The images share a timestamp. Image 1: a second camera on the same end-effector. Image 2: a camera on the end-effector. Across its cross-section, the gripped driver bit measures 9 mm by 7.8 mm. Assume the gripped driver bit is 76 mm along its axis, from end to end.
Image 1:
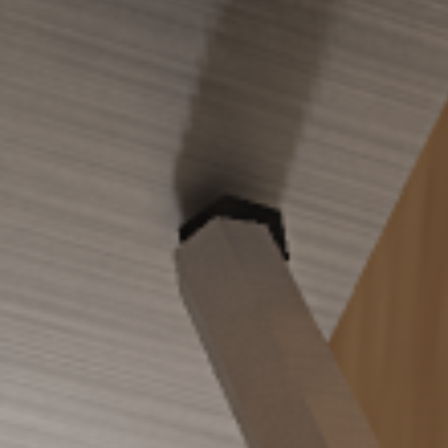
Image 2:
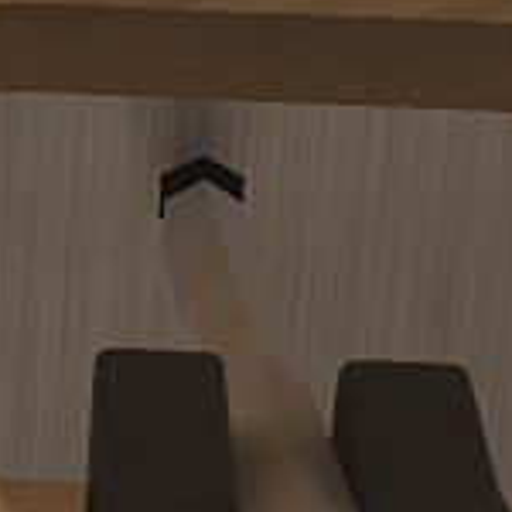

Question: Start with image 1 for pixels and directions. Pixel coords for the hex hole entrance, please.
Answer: [233, 244]
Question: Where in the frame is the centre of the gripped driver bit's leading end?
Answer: [221, 255]
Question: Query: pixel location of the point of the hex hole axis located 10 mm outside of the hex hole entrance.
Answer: [246, 316]
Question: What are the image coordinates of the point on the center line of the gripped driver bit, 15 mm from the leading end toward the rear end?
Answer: [279, 377]
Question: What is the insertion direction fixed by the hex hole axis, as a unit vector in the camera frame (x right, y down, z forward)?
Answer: [-0.08, -0.46, 0.88]
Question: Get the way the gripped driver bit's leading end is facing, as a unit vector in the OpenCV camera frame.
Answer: [-0.27, -0.52, 0.81]
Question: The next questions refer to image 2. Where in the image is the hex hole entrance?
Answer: [201, 198]
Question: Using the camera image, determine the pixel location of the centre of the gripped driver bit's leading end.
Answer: [201, 221]
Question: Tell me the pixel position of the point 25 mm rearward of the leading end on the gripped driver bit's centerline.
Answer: [227, 311]
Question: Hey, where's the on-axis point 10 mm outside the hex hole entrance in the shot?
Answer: [208, 250]
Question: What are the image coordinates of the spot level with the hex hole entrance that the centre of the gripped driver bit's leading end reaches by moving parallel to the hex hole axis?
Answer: [200, 210]
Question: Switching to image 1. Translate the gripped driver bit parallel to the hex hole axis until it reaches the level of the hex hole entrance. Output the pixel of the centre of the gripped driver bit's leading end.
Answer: [218, 239]
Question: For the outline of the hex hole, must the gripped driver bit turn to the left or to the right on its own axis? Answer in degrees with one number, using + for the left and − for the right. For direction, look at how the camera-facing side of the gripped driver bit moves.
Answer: 0.1
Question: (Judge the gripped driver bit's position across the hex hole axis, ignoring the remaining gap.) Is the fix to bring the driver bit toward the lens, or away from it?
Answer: Away from the lens, 0.7 mm.
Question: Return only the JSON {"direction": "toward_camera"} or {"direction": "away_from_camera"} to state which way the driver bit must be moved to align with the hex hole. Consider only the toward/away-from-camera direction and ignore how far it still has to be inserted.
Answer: {"direction": "away_from_camera"}
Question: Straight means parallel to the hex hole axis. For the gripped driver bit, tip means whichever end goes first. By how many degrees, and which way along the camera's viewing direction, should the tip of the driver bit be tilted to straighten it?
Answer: 6.7° away from the camera
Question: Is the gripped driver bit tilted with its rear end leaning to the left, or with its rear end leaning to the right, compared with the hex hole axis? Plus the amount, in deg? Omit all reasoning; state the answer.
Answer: Right, 10.3°
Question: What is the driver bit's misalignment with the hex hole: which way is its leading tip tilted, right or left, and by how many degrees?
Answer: Left, 10.3 degrees
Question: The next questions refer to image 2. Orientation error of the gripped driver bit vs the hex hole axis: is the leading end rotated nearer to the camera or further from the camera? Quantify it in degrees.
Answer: Further, 12.0°
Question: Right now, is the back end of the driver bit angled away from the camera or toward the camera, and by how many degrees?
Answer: Toward the camera, 12.0 degrees
